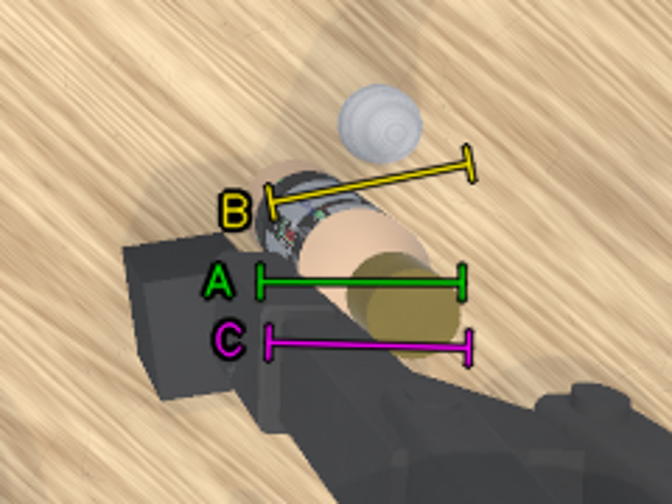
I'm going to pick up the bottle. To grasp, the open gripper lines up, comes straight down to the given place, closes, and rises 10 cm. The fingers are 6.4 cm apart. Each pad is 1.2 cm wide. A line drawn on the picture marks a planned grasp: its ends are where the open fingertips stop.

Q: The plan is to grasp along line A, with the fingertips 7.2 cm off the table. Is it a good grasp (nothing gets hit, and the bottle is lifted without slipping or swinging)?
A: Yes.
